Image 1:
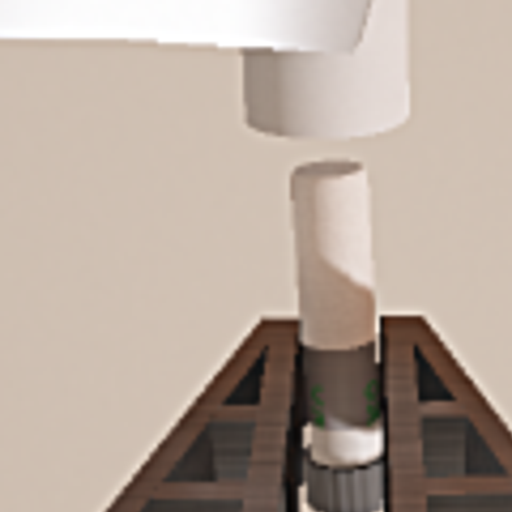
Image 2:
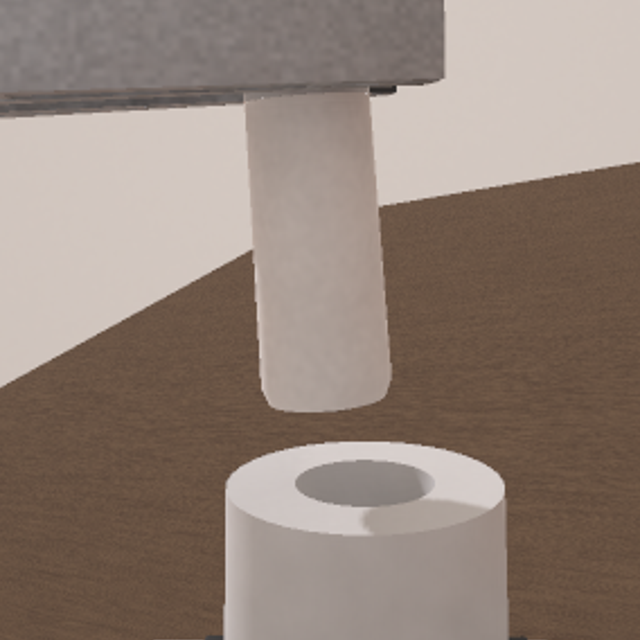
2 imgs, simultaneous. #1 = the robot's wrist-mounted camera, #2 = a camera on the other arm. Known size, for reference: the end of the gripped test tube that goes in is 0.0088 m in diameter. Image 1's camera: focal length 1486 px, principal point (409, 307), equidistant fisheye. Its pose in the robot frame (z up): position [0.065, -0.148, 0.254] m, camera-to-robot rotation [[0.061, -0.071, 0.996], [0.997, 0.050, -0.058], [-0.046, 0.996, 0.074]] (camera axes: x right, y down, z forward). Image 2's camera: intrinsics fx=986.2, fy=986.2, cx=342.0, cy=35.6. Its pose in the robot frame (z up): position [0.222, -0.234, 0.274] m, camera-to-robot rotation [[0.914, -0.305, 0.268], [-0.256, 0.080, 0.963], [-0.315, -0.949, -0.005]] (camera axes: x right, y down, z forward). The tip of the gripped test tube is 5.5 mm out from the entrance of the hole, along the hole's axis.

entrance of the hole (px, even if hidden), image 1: (326, 115)
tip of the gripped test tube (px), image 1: (327, 168)
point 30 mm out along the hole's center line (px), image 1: (334, 356)
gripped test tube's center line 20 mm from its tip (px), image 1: (338, 335)
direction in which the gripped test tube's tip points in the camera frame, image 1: [-0.05, -0.94, -0.34]
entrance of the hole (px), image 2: (365, 481)
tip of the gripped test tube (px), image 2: (327, 397)
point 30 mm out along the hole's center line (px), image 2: (361, 36)
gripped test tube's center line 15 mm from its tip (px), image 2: (312, 173)
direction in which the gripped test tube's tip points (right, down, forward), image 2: [0.07, 0.99, -0.14]
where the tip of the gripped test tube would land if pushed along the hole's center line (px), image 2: (327, 483)
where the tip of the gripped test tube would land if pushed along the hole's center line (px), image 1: (326, 121)
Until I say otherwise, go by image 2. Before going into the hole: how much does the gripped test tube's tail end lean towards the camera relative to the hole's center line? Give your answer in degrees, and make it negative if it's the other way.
-1
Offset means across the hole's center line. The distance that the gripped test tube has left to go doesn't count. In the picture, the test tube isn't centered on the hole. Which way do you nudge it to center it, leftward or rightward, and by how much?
Rightward, 2 mm
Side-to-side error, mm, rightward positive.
-2 mm
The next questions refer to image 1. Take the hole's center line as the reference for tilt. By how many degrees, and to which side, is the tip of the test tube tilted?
2° to the left
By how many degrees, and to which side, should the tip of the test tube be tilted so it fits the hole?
2° to the right
